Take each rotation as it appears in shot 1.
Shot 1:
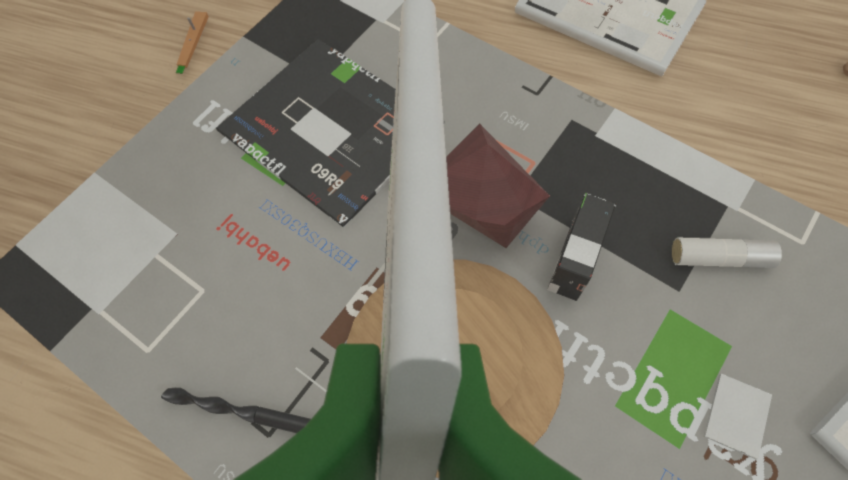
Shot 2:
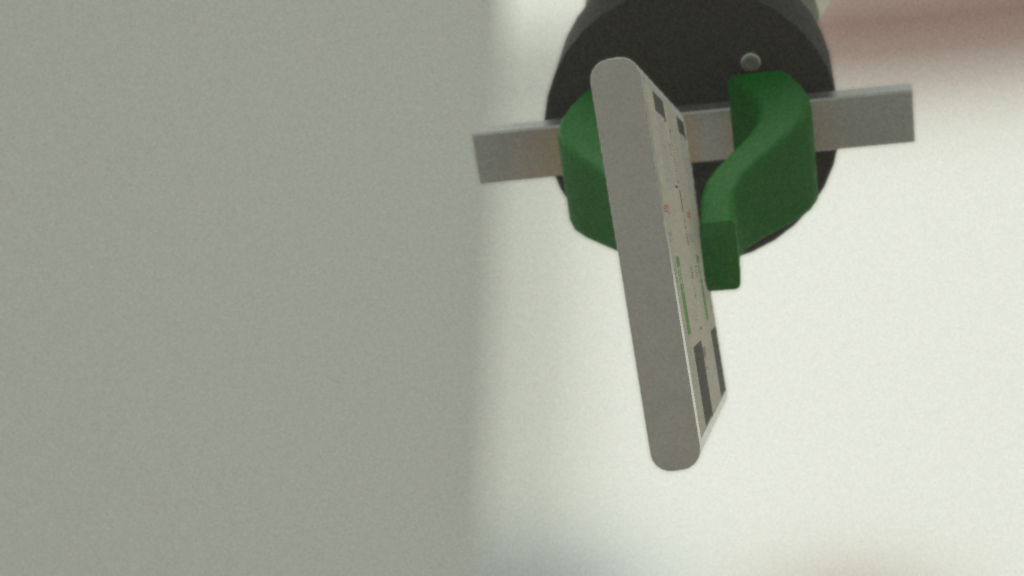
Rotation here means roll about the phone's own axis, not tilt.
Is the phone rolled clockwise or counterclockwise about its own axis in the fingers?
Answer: clockwise

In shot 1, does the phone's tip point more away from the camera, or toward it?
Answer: away
